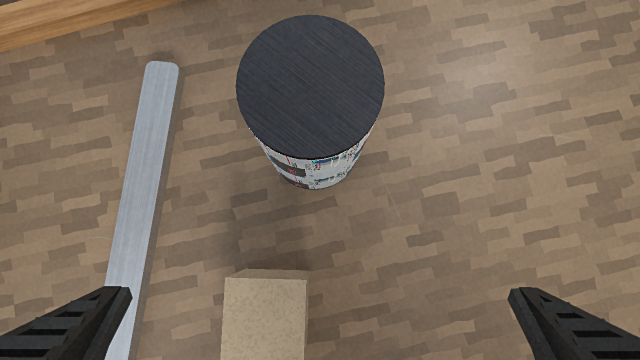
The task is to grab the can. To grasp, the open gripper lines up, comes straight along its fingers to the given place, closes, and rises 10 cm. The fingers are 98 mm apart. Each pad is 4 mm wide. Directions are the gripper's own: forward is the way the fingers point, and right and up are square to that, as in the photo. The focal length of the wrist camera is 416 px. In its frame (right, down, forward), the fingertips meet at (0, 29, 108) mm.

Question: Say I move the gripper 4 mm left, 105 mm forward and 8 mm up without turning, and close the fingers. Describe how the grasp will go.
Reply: It's held firmly, and lifts cleanly.

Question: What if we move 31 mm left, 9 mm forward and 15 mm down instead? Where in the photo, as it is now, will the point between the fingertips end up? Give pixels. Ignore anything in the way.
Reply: (214, 303)

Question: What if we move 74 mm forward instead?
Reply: (320, 155)

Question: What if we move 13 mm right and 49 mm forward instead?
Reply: (357, 189)

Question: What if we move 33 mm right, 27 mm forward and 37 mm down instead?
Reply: (412, 308)

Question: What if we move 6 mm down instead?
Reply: (318, 308)

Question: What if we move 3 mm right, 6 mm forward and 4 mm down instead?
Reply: (331, 285)

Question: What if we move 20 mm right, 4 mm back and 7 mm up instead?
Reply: (401, 284)
